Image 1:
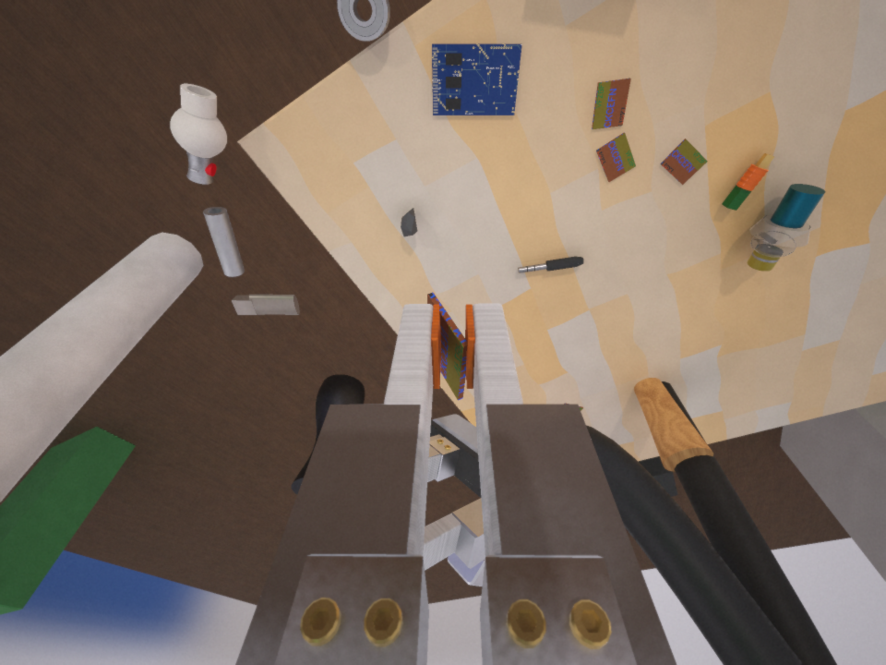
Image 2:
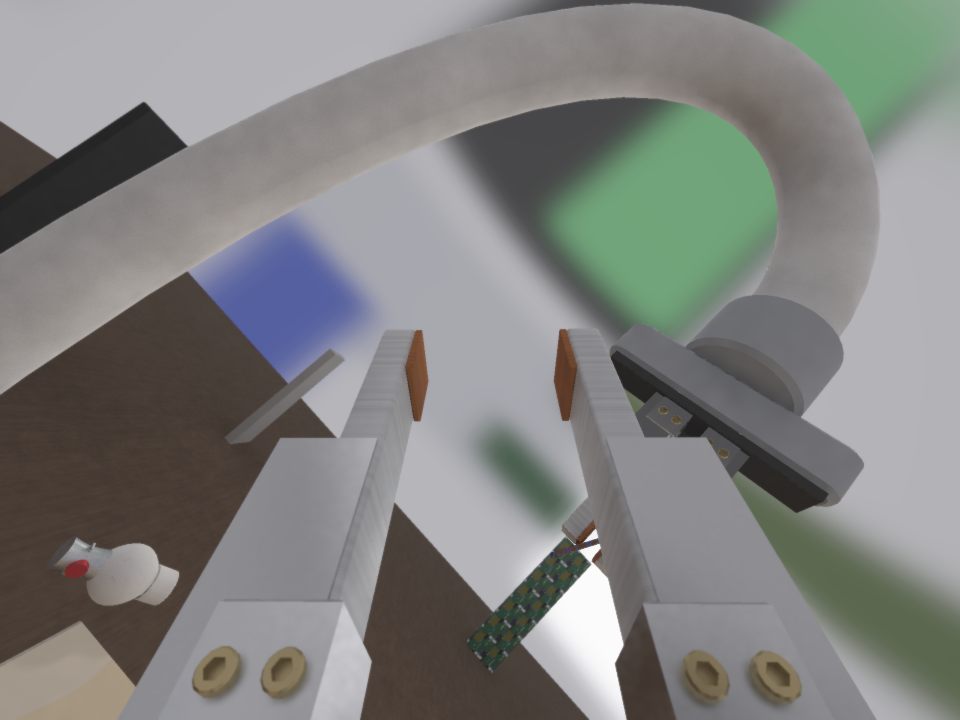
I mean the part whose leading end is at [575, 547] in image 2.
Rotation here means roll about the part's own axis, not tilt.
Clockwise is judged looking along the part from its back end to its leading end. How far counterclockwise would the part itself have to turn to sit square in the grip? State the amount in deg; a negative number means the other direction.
-28

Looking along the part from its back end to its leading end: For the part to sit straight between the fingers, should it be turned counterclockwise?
no

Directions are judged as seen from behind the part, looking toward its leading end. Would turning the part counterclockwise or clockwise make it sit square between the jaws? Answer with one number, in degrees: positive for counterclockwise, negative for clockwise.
-28

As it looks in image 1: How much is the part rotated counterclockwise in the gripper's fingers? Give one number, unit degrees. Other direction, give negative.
28
